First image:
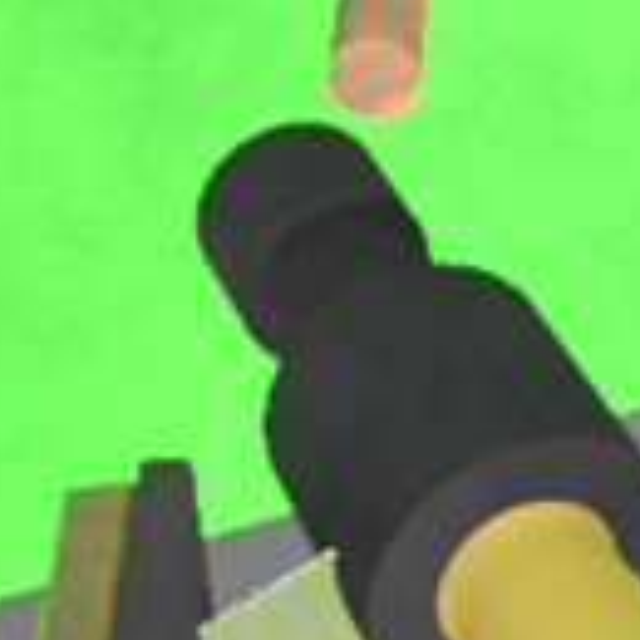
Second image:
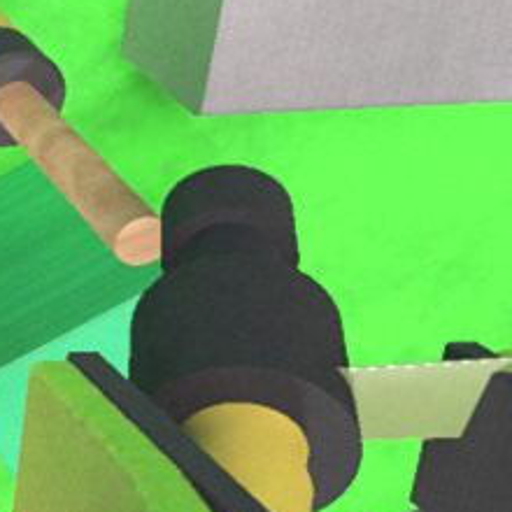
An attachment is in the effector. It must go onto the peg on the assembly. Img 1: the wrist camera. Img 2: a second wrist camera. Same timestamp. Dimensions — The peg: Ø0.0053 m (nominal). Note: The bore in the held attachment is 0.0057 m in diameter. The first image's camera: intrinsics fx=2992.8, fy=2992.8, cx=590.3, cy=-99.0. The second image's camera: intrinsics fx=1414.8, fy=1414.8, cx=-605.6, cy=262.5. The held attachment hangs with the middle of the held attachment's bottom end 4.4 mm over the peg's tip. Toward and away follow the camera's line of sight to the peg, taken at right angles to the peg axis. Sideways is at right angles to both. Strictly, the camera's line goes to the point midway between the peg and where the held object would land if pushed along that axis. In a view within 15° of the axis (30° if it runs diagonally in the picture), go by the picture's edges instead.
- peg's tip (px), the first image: (373, 79)
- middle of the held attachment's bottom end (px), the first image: (287, 205)
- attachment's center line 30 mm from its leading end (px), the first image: (487, 519)
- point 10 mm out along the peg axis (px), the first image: (361, 187)
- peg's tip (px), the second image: (142, 241)
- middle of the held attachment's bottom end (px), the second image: (225, 212)
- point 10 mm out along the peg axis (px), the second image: (190, 293)
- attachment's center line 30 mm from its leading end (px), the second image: (237, 408)
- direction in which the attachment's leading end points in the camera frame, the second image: [0.41, -0.53, 0.74]
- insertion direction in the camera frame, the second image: [0.02, -0.49, 0.87]
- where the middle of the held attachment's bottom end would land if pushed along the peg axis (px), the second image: (203, 191)
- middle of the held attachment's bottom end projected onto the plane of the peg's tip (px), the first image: (294, 157)
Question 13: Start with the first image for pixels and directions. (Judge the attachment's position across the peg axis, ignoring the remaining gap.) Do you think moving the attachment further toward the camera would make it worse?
No
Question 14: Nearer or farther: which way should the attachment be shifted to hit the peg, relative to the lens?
Nearer
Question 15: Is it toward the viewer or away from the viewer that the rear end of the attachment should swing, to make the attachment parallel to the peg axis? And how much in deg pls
away, 8 degrees
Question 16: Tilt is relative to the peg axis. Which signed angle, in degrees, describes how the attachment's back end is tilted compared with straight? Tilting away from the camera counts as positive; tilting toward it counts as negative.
-8°
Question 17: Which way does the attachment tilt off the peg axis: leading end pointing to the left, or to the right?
left
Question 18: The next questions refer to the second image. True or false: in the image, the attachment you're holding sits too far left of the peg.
False
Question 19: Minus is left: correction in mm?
-6.9 mm
